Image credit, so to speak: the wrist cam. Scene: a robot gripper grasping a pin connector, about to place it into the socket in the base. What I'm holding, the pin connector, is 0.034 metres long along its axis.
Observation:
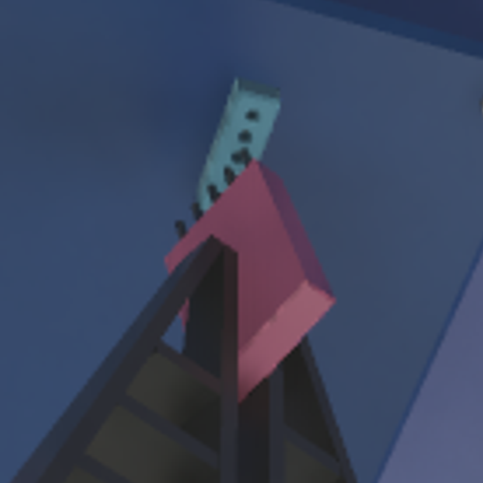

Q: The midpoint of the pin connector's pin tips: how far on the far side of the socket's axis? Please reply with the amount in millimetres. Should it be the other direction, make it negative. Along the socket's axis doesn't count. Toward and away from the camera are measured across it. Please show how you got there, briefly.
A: Tip at (211, 188), socket at (238, 157)
Gap along the axis ≈ 2.5 mm
Pushed straight in, it lands at (210, 176)
Its miss has a component of 15.1 px to the far side
Scale that way ≈ 8.37 px/mm
Offset = 15.1 / 8.37 = 1.8 mm
Final answer: 1.8

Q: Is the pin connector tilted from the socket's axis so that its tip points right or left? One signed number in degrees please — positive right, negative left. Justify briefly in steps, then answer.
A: Tip at (211, 188)
30 mm back along its center line: (261, 325)
If it were straight, that would be at (228, 359)
The difference has a component of 36.2 px right
At about 11.36 px/mm, that's 36.2 / 11.36 = 3.2 mm
Its back end leans asin(3.2 / 30) = 6° that way, so its tip points left
Final answer: -6

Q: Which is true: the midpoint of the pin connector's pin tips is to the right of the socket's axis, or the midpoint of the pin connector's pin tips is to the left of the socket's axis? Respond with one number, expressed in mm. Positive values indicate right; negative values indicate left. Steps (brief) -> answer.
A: Tip at (211, 188), socket at (238, 157)
Gap along the axis ≈ 2.5 mm
Pushed straight in, it lands at (210, 176)
Its miss has a component of 29.5 px left
Scale that way ≈ 9.66 px/mm
Offset = 29.5 / 9.66 = 3.1 mm
Final answer: -3.1

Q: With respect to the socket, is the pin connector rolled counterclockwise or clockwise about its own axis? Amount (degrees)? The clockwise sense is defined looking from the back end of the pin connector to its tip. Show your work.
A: Across its tip, its midline runs from (176, 227) to (247, 148)
Matched to the socket, that would run from (196, 236) to (227, 139)
So it's rolled about 24° clockwise
Final answer: 24° clockwise

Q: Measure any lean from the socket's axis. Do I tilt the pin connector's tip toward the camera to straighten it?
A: Yes.

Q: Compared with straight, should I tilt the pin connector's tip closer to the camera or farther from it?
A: Closer to the camera.

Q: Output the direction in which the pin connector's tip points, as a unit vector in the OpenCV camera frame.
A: [-0.20, -0.43, 0.88]
